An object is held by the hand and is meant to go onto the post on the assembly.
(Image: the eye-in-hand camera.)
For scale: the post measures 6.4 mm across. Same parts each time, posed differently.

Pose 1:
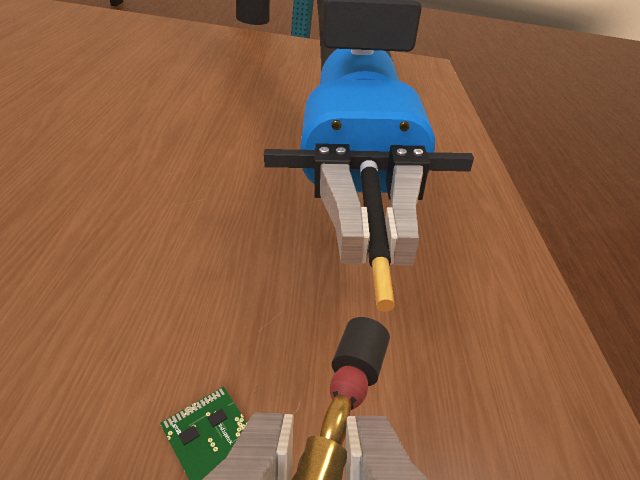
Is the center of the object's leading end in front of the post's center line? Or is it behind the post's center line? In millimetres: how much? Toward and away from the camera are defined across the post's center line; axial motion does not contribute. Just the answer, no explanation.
in front, 5.5 mm

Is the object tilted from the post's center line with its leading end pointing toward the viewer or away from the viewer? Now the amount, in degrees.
away, 3.0°

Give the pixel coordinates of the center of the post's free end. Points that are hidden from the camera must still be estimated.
(385, 305)

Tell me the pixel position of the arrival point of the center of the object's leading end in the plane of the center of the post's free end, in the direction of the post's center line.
(365, 296)

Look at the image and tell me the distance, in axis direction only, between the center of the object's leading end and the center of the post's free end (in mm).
14.8 mm

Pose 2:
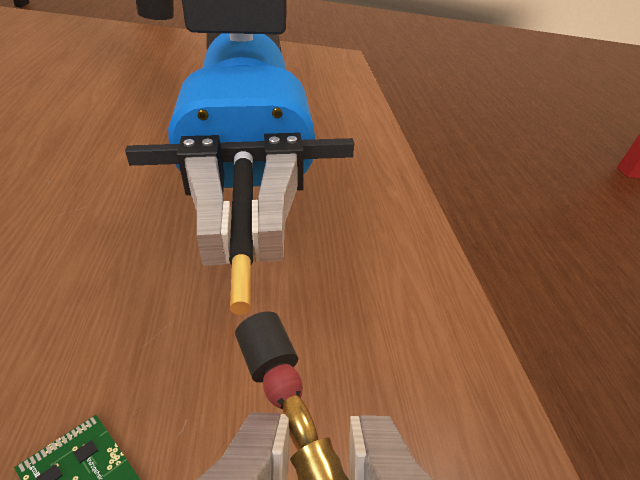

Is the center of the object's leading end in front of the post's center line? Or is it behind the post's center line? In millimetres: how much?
behind, 0.2 mm

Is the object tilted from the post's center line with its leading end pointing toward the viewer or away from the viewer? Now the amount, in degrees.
toward, 7.2°

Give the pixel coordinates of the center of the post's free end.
(240, 308)

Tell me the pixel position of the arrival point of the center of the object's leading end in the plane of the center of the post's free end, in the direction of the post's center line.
(256, 308)

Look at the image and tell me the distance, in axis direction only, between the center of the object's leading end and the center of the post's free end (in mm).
6.8 mm

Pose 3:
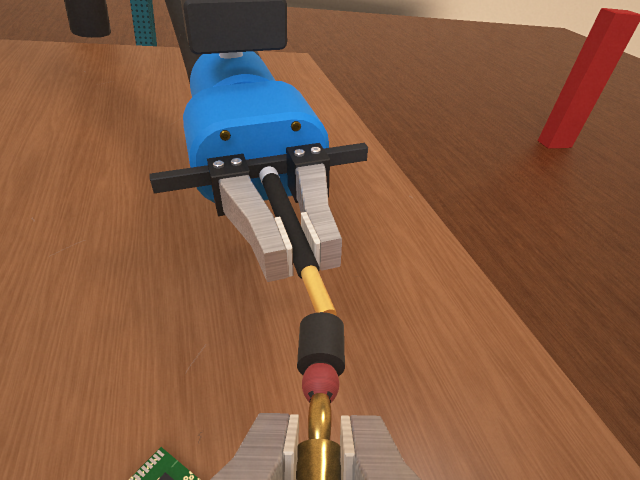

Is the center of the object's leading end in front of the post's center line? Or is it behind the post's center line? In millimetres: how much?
in front, 2.2 mm

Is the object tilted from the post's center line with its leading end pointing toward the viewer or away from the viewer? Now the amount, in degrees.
away, 4.8°

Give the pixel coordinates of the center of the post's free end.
(327, 316)

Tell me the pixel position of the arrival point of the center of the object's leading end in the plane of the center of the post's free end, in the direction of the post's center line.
(317, 315)

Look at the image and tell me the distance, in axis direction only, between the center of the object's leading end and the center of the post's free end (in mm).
4.3 mm

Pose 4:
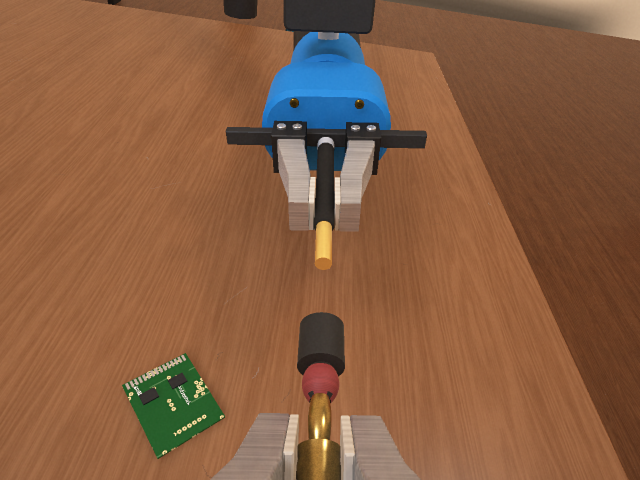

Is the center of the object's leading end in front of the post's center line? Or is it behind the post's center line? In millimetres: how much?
0.0 mm

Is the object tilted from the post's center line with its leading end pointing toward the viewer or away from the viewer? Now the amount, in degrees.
0.0°

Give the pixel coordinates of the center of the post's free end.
(323, 263)

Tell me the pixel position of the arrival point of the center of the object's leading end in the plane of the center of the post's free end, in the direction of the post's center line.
(323, 263)

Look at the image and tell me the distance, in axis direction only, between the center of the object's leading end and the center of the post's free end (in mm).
28.7 mm

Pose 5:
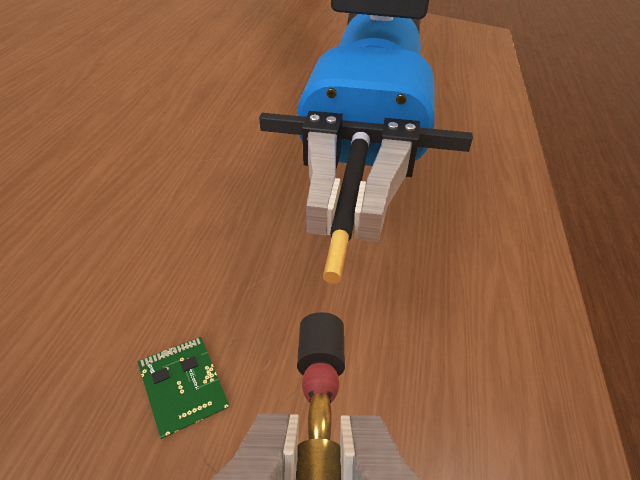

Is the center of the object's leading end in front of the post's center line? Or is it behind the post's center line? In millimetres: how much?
in front, 0.1 mm

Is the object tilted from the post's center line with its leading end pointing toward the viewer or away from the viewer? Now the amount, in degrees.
away, 5.4°

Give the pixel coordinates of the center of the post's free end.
(331, 277)

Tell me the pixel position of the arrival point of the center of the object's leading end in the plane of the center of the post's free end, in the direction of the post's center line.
(332, 277)

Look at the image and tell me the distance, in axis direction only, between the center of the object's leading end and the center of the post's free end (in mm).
20.4 mm

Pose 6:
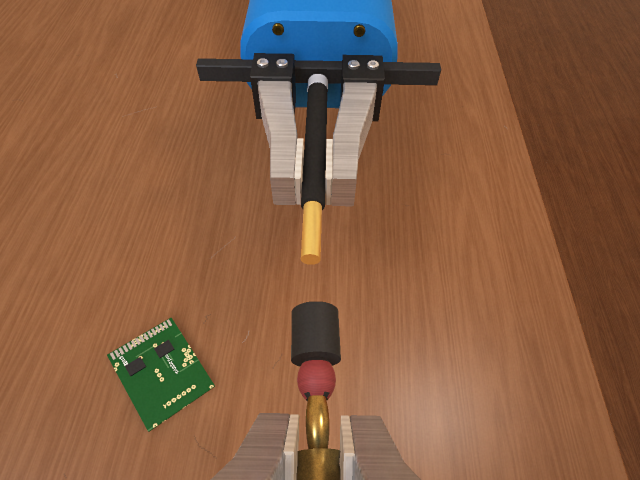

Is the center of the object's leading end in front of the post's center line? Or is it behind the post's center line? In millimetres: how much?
behind, 2.2 mm

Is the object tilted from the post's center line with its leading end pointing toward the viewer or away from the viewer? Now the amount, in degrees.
toward, 0.1°

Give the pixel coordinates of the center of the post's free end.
(310, 259)

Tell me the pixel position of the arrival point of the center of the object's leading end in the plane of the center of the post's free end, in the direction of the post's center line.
(316, 263)

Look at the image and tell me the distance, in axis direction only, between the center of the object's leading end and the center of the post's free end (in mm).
16.9 mm

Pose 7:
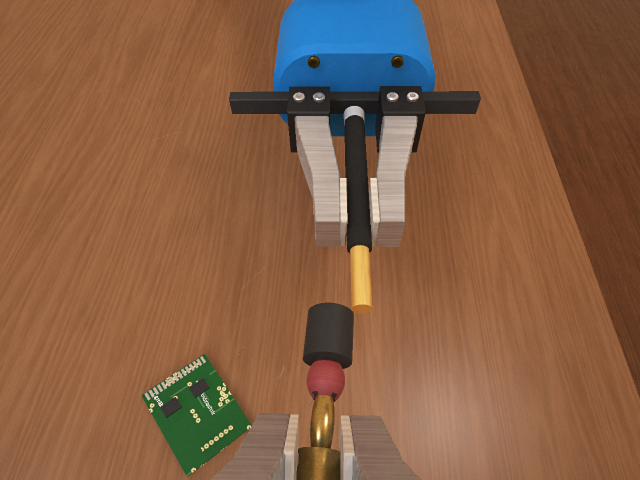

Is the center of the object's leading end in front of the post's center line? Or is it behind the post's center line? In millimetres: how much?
in front, 1.1 mm

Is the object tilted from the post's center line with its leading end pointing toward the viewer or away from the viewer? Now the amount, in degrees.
away, 1.7°

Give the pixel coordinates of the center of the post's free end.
(362, 309)

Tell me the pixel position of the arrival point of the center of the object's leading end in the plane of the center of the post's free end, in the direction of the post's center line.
(331, 307)

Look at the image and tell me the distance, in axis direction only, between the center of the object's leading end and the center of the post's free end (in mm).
1.9 mm

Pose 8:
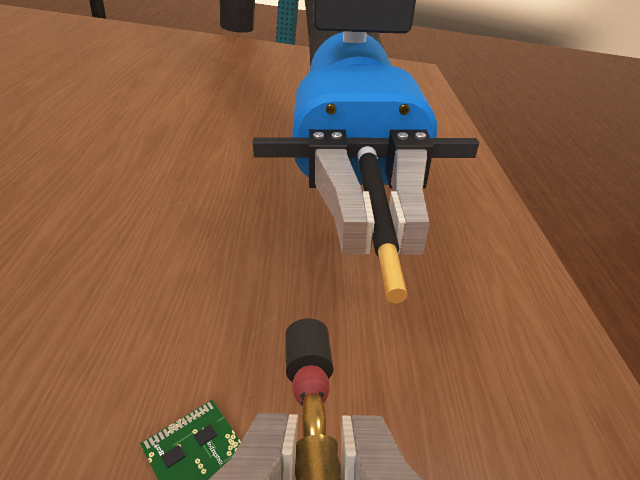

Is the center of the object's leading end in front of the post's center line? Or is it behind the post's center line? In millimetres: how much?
behind, 13.1 mm

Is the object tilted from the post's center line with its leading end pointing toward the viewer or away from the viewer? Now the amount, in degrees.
away, 3.6°

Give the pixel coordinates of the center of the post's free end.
(396, 296)

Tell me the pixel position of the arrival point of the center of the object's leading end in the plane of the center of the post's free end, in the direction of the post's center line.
(306, 331)

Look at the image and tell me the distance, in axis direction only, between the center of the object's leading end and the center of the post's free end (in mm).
0.8 mm
